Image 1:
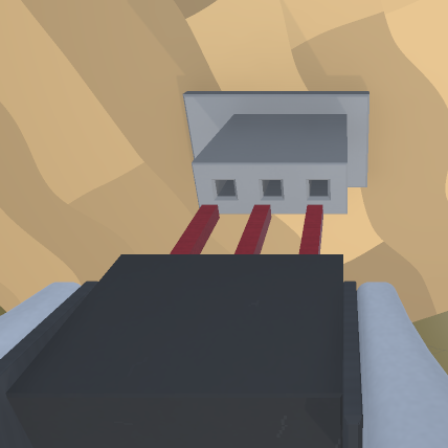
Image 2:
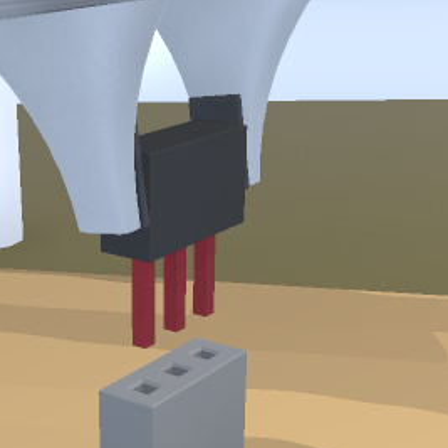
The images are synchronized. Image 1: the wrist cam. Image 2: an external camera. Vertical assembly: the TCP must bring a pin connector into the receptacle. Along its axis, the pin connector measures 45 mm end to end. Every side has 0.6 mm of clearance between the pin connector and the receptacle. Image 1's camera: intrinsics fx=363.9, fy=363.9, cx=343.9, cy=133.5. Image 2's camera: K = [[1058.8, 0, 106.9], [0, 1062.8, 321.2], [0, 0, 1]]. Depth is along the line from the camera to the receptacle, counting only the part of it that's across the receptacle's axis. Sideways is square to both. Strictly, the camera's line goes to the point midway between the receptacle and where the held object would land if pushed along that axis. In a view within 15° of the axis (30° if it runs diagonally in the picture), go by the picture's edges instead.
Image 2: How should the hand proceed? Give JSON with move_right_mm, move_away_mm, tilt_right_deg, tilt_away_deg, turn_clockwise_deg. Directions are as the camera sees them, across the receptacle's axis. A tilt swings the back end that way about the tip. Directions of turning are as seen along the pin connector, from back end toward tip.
{"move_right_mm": 0.3, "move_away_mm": -0.2, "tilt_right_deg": 0, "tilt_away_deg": 0, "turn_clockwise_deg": 0}
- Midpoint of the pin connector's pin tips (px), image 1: (263, 211)
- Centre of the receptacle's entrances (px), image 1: (271, 189)
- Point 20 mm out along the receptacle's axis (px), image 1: (253, 239)
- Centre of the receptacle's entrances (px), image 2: (175, 369)
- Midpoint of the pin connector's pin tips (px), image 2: (174, 328)
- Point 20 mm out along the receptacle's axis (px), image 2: (175, 288)
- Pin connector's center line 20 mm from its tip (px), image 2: (175, 245)
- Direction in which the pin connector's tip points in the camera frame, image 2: [0.02, 0.93, 0.37]
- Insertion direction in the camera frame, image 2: [0.02, 0.93, 0.36]
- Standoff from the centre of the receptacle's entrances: 10.2 mm
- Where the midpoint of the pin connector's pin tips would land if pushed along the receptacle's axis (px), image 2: (174, 368)
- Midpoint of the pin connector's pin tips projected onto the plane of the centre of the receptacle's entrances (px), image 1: (271, 188)
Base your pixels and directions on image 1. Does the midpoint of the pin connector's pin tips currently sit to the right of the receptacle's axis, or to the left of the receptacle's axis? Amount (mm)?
Left, 0.1 mm
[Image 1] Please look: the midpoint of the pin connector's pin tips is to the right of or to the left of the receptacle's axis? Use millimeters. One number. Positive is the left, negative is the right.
0.1
